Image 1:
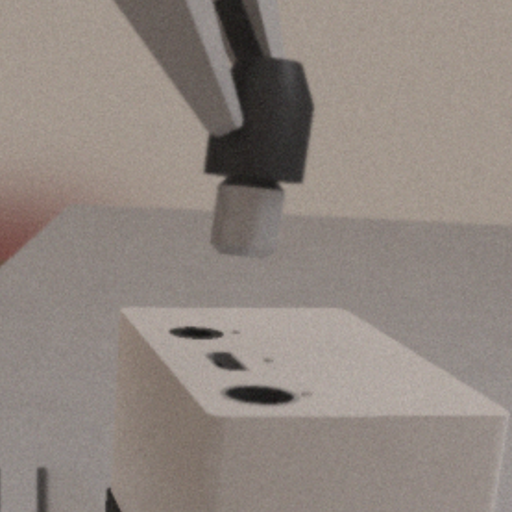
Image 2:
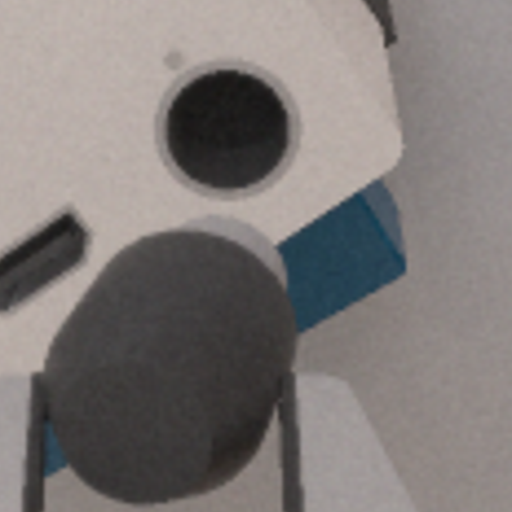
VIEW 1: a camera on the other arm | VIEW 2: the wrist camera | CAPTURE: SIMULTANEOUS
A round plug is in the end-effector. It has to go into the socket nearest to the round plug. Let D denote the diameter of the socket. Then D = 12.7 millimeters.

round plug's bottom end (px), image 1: (241, 256)
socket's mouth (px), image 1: (259, 395)
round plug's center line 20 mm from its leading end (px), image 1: (257, 144)
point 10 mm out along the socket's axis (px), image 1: (264, 343)
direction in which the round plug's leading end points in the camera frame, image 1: [-0.11, 0.97, 0.20]
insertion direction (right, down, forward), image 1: [-0.03, 0.94, 0.33]
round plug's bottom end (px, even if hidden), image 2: (222, 272)
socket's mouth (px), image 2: (227, 130)
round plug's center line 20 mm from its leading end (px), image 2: (175, 359)
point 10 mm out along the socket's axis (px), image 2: (224, 160)
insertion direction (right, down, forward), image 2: [0.06, -0.42, 0.90]
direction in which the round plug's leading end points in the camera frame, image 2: [0.22, -0.41, 0.88]
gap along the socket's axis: 25.6 mm
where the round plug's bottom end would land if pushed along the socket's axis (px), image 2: (231, 183)
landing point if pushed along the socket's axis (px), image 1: (230, 391)
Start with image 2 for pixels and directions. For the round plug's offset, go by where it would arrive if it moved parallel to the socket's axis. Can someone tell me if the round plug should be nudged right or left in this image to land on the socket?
It should be nudged left.
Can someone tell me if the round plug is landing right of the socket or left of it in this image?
It's landing right of it.
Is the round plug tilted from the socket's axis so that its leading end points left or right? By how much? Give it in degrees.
9.0 deg right
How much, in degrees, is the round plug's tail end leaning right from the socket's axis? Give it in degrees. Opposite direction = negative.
-9.0
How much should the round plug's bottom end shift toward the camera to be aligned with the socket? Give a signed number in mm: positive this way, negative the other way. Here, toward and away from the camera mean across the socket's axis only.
5.6
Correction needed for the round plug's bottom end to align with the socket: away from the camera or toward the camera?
toward
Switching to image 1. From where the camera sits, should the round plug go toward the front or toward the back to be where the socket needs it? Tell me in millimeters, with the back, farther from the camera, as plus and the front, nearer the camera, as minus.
-1.5 mm
